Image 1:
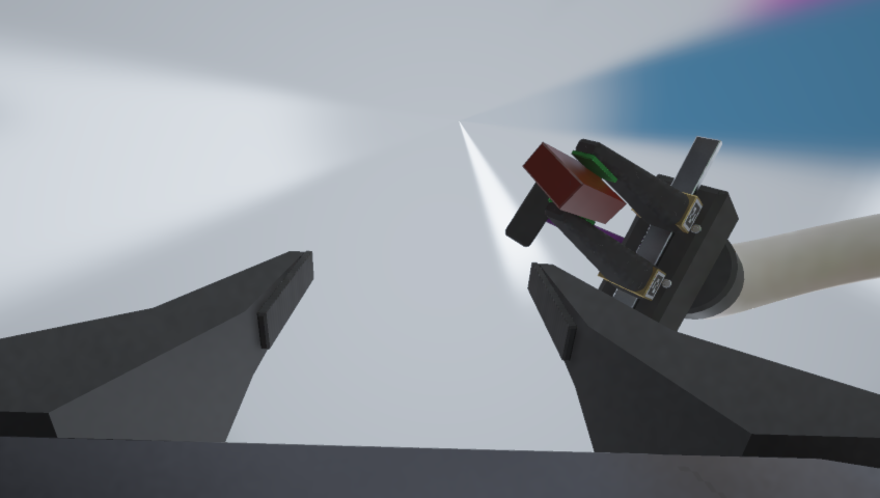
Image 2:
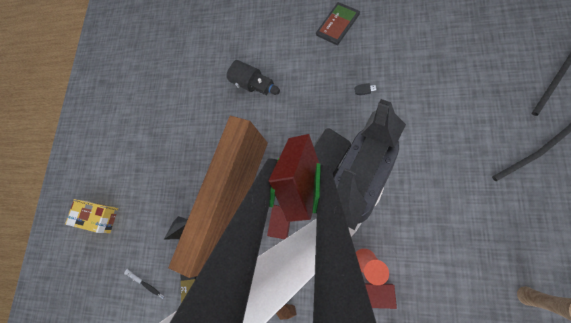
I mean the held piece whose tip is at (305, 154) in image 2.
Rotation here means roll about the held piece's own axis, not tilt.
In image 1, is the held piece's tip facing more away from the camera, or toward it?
toward
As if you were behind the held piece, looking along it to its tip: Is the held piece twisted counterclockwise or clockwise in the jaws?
counterclockwise
